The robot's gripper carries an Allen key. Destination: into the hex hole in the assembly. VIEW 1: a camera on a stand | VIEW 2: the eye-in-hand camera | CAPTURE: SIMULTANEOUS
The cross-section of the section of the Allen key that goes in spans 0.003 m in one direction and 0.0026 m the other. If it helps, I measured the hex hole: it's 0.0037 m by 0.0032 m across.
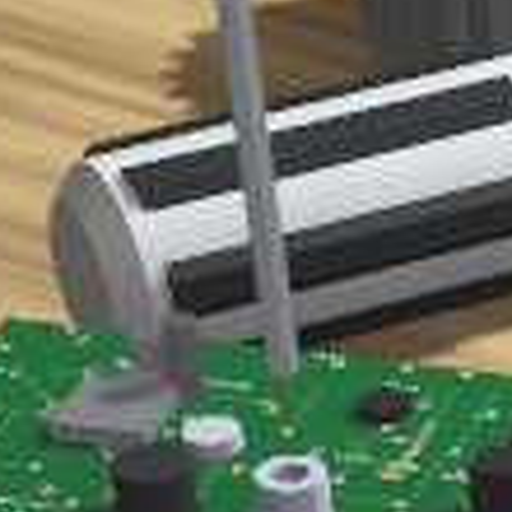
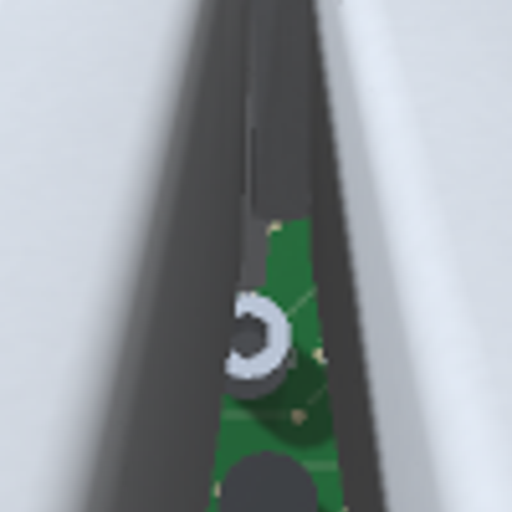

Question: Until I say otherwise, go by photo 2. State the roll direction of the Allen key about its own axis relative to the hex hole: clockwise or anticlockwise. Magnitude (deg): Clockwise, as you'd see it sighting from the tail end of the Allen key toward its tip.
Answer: Unclear from this view: probably between 16° clockwise and 15° anticlockwise. I'd look again from closer, or from another side.
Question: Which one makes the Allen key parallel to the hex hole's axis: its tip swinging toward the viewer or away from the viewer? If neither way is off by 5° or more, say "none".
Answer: none
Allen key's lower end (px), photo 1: [284, 370]
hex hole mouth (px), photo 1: [290, 472]
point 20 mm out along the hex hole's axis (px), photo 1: [264, 264]
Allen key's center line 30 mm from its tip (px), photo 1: [239, 50]
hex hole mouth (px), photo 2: [247, 335]
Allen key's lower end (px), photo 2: [246, 275]
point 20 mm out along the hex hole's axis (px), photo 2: [244, 228]
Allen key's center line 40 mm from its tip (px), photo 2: [265, 10]
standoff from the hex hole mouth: 10.1 mm
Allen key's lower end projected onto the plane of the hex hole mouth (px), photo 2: [248, 327]
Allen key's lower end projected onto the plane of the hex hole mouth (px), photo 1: [297, 473]
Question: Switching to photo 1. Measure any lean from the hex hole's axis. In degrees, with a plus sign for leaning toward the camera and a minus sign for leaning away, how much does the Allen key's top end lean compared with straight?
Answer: +2°
